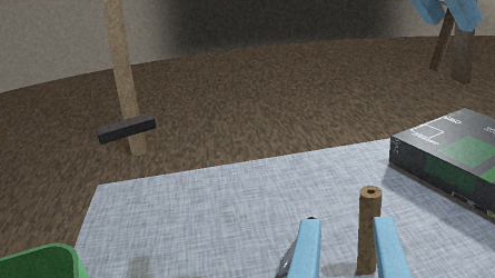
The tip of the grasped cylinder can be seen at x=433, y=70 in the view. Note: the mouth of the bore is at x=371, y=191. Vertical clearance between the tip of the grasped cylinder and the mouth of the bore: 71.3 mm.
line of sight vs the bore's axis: 56.9 degrees
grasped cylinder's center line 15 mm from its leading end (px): x=445, y=32

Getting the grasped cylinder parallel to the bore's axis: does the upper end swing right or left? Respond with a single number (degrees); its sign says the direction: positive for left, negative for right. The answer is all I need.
14.6

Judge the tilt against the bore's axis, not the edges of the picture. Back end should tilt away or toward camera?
toward

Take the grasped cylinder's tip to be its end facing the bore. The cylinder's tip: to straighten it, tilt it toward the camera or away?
Away, by 9.3°.
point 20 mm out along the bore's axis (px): x=372, y=157

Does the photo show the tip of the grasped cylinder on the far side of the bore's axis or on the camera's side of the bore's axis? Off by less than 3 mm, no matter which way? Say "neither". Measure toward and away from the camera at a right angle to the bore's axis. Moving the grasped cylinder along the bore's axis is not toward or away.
camera's side

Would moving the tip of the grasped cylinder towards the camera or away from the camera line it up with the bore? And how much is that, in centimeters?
2.3 cm away
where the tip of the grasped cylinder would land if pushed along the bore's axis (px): x=416, y=223
